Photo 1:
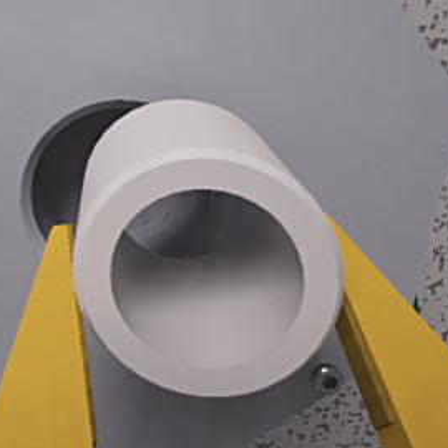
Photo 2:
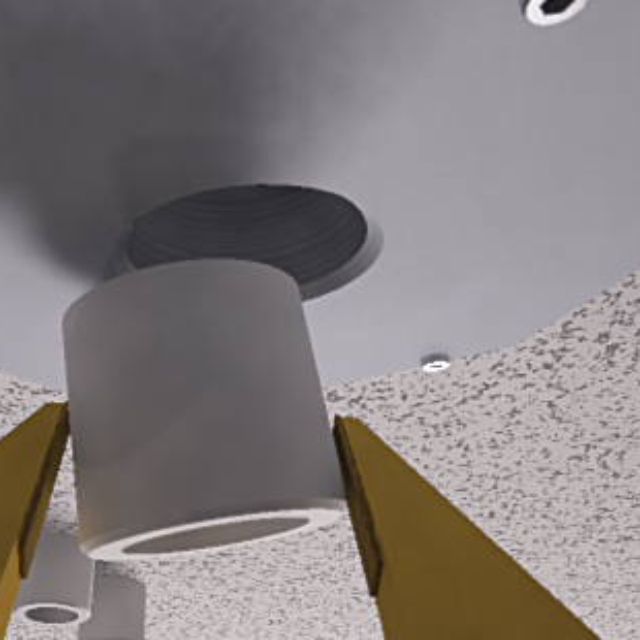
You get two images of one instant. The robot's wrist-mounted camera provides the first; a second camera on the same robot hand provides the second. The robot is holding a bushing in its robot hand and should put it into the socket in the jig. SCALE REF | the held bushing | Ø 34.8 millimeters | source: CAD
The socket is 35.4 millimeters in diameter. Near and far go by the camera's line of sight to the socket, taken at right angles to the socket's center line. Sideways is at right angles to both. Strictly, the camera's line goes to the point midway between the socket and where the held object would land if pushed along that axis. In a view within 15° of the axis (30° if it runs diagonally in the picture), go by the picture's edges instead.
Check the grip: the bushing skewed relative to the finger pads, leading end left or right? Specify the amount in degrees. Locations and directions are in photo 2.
11 deg left

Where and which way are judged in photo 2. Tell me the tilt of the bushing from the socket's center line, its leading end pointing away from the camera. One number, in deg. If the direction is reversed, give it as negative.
-1

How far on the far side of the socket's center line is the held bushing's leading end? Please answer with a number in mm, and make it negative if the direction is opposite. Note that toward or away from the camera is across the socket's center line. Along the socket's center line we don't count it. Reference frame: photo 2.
3
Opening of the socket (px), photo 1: [121, 199]
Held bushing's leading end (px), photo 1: [180, 193]
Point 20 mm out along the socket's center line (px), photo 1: [135, 245]
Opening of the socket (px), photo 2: [247, 258]
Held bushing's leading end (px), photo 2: [181, 315]
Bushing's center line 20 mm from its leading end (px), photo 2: [203, 450]
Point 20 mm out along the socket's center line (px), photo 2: [258, 389]
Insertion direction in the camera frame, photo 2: [-0.05, -0.90, 0.44]
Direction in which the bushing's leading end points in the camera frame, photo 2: [-0.15, -0.89, 0.43]
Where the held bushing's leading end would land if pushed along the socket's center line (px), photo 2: [180, 271]
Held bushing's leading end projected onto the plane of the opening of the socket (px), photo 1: [172, 180]

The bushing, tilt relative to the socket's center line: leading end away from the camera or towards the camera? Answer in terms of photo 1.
Away

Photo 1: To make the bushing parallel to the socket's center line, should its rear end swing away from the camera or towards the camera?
Away

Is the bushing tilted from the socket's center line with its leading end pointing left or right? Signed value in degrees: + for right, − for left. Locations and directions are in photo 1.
5

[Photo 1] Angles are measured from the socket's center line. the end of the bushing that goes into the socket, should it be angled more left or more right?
left
